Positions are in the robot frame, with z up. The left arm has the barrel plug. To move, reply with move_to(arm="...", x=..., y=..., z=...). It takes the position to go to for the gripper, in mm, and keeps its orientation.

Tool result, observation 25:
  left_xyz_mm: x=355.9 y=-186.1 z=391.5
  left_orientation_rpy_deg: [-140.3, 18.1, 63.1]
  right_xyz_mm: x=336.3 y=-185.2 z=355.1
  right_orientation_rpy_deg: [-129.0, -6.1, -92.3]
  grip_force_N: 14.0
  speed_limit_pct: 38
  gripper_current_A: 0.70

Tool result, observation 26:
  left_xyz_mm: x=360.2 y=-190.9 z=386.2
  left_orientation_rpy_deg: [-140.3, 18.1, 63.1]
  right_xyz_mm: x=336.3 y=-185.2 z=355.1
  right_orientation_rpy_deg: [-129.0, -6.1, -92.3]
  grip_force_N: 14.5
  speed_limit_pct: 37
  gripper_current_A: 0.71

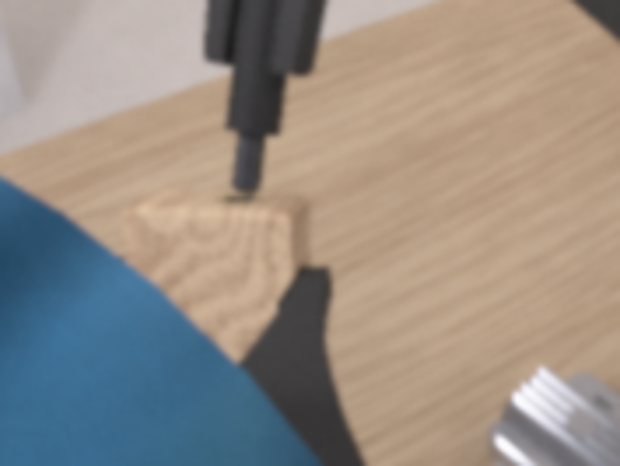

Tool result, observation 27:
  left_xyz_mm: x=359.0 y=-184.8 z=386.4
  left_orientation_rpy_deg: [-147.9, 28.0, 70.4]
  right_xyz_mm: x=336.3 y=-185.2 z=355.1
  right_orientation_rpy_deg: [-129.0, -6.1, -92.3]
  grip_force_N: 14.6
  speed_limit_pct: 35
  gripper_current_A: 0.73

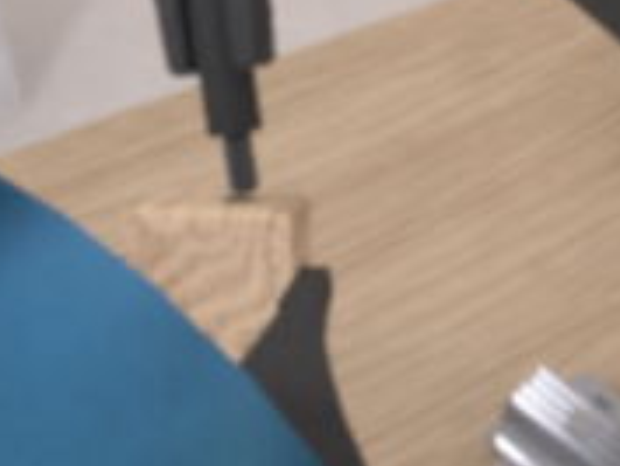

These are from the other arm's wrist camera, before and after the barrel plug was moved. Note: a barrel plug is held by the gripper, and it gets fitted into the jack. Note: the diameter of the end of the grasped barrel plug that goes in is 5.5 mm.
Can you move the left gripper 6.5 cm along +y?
move_to(arm="left", x=359.0, y=-119.8, z=386.4)
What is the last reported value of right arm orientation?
[-129.0, -6.1, -92.3]
